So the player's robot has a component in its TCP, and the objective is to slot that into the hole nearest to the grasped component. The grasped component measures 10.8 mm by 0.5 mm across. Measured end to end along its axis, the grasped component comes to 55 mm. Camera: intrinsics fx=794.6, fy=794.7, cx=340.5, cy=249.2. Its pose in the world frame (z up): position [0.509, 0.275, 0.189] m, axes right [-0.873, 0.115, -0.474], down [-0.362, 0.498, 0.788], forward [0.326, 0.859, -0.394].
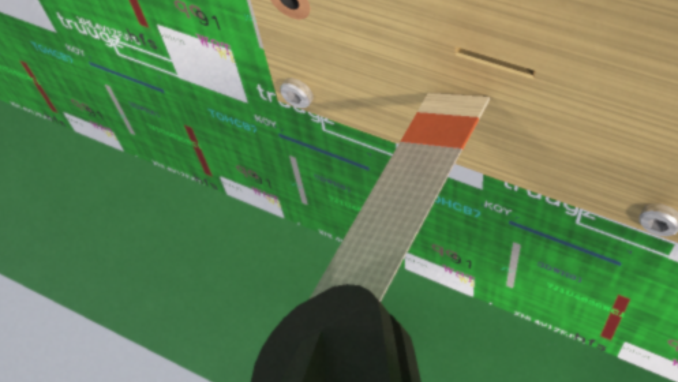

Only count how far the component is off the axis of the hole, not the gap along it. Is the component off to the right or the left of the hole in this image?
The left
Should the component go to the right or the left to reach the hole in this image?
The right
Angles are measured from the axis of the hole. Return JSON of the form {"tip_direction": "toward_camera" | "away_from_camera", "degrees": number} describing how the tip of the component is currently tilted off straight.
{"tip_direction": "toward_camera", "degrees": 2.1}
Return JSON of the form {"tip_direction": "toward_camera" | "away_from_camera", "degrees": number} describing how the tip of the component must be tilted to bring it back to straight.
{"tip_direction": "away_from_camera", "degrees": 2.1}
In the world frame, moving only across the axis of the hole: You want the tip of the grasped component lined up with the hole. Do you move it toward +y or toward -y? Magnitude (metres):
-y, 0.009 m
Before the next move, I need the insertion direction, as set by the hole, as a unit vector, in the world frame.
[0.00, 0.00, -1.00]
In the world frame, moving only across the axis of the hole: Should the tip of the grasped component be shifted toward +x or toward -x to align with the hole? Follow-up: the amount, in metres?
-x, 0.005 m
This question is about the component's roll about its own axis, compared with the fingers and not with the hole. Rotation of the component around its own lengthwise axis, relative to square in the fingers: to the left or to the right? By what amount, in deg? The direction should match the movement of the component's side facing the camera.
Right, 14.0°
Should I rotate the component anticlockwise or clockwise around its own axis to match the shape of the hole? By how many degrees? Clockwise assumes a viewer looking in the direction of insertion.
Clockwise, 20.4°
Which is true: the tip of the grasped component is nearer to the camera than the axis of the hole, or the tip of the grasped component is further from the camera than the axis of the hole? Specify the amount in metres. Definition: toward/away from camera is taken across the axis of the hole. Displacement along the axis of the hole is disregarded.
Further, 0.010 m
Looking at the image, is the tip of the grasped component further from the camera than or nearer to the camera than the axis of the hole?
Further
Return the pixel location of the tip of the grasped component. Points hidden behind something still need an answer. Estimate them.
(458, 96)
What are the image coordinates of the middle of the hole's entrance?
(494, 62)
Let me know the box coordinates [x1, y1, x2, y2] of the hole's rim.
[457, 48, 533, 76]
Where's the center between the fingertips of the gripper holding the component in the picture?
(331, 313)
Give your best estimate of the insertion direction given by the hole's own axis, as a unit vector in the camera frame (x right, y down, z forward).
[0.47, -0.79, 0.39]
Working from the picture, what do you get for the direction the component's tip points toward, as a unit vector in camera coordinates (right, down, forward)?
[0.47, -0.81, 0.36]
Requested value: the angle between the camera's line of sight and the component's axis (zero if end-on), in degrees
55.3°
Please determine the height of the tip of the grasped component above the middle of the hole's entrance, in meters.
0.000 m
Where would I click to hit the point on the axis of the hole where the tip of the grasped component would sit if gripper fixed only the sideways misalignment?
(493, 63)
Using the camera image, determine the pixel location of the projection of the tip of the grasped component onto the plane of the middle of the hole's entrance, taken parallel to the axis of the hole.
(458, 95)
